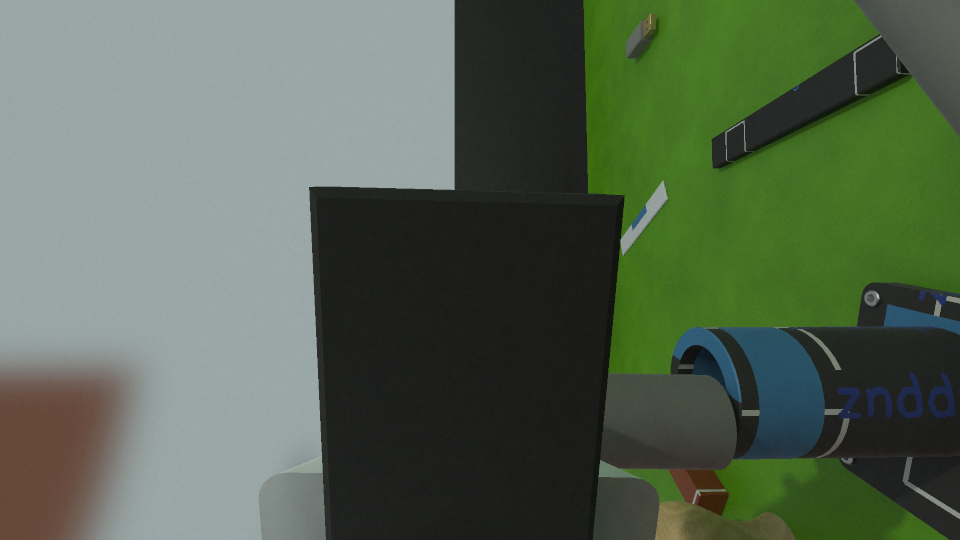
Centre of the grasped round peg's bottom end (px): [709, 421]
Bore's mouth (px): [699, 391]
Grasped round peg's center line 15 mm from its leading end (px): [655, 420]
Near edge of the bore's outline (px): [726, 389]
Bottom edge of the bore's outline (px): [707, 439]
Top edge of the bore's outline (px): [693, 345]
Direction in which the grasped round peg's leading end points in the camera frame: [1.00, 0.02, 0.02]
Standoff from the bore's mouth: 2 mm
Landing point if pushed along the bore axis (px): [715, 420]

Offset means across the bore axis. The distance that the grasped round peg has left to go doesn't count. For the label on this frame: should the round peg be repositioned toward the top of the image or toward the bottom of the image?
Top

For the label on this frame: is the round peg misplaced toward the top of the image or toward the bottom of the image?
Bottom

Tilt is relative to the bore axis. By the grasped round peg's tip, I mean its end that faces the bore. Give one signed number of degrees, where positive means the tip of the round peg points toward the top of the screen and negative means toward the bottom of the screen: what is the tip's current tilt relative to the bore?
-1.5

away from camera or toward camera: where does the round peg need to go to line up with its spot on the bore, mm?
away from camera, 6 mm
